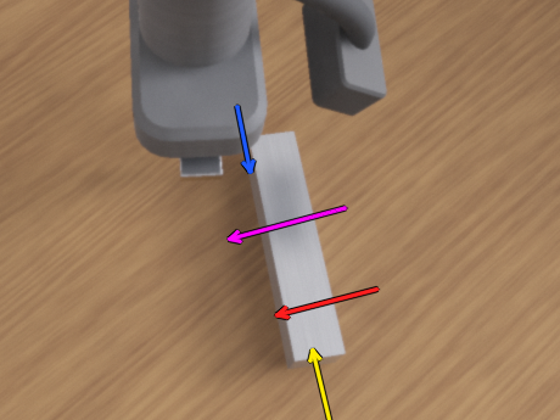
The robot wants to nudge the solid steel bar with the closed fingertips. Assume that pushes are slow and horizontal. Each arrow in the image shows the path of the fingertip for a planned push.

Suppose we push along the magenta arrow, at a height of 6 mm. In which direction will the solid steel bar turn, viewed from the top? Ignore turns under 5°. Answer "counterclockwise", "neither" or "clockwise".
counterclockwise

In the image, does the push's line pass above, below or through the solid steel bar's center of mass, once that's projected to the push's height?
Above it

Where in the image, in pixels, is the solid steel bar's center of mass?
[290, 246]

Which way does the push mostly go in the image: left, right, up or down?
left

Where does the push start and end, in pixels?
From [344, 208] to [229, 239]
